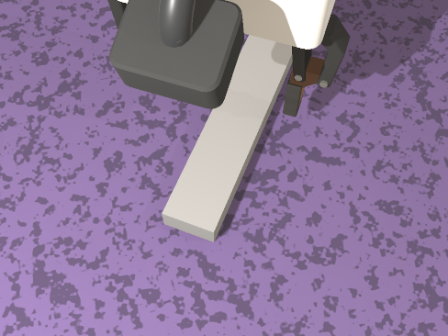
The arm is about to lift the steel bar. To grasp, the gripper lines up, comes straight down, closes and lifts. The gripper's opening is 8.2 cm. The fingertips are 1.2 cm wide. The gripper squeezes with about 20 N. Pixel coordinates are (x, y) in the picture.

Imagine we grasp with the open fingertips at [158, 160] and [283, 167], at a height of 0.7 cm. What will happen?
It swings in the fingers, since they grip too far from its center of mass.
